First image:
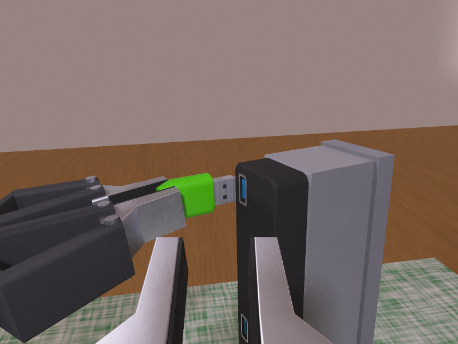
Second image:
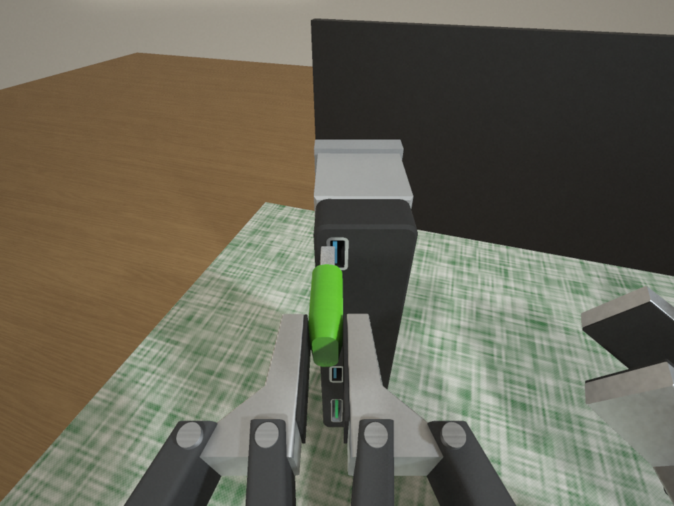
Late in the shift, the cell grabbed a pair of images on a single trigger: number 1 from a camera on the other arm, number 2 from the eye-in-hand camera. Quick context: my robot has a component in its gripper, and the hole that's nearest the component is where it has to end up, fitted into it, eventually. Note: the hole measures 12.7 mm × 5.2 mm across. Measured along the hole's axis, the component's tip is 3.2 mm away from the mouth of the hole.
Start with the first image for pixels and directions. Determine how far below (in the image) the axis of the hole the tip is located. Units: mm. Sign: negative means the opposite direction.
-1.6
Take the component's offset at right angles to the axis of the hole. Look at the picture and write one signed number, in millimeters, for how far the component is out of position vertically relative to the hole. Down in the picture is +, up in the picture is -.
-1.6 mm
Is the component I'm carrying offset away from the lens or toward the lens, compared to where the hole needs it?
It's offset away from the lens.
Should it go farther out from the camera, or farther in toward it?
Farther in toward the camera, 2.8 mm.
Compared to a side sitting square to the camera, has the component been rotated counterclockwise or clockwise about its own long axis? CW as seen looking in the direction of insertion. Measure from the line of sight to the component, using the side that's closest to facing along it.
Clockwise
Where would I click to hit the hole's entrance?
(242, 189)
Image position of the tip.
(233, 188)
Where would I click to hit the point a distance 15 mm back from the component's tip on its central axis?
(204, 193)
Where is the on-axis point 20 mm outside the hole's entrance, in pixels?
(203, 197)
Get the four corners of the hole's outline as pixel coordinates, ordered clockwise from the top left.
(239, 175), (245, 178), (245, 204), (240, 200)
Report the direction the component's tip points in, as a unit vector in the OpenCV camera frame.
[0.89, -0.16, 0.43]
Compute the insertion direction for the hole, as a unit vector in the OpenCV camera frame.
[0.89, -0.16, 0.43]
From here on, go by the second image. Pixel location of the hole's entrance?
(337, 254)
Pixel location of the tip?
(328, 259)
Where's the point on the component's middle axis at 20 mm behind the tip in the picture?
(326, 304)
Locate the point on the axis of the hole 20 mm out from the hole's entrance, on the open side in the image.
(337, 297)
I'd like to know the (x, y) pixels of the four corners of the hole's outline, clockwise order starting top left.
(329, 240), (345, 240), (344, 267), (330, 267)
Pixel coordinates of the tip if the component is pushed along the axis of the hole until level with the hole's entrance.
(328, 253)
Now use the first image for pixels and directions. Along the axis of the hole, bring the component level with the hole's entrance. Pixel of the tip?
(239, 186)
